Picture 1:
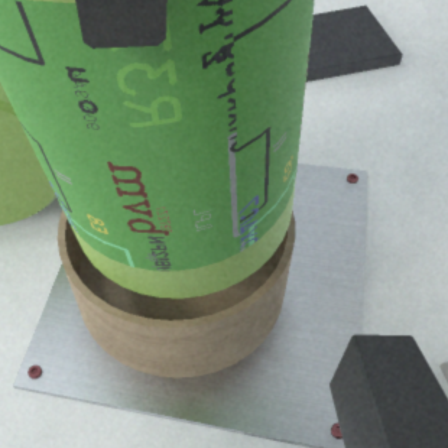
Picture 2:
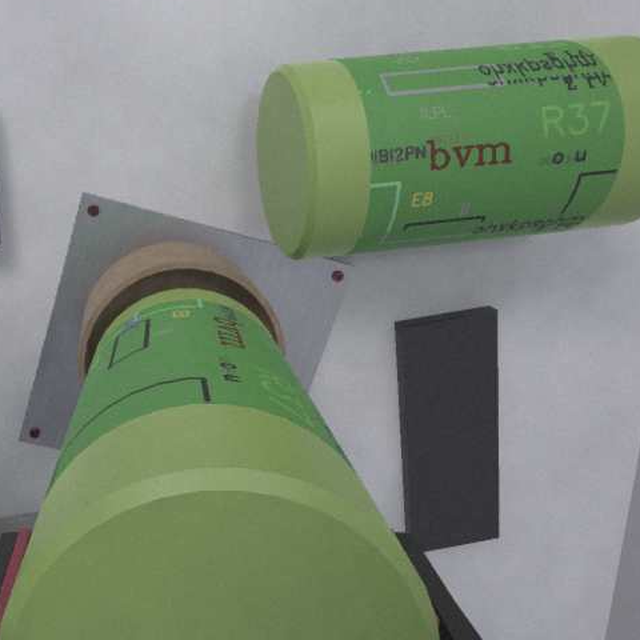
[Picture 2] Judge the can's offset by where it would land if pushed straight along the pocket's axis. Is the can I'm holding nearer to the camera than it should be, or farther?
It's farther than it should be.

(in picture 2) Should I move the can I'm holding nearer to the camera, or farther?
I should move it nearer.

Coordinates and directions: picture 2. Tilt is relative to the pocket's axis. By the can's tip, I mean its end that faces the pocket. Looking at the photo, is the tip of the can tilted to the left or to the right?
To the right.

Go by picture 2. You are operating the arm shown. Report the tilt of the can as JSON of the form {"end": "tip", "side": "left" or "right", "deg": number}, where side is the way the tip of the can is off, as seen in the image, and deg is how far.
{"end": "tip", "side": "right", "deg": 3.7}

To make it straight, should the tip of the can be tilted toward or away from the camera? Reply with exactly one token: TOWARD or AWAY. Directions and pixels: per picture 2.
TOWARD

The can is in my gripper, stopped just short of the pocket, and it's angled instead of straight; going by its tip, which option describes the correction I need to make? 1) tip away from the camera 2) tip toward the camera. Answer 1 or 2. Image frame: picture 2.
2
